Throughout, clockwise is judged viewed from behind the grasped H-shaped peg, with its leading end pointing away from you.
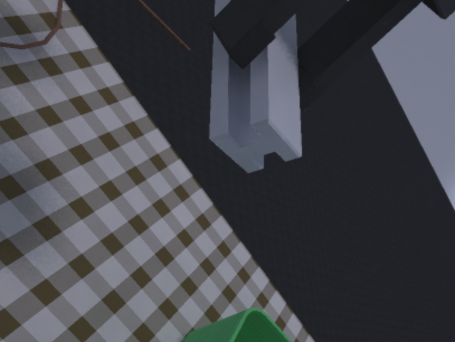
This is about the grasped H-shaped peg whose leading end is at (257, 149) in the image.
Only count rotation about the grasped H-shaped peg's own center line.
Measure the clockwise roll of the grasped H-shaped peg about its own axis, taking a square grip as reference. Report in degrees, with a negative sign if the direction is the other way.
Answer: -6.1
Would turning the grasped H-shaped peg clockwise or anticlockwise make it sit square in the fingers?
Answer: Clockwise
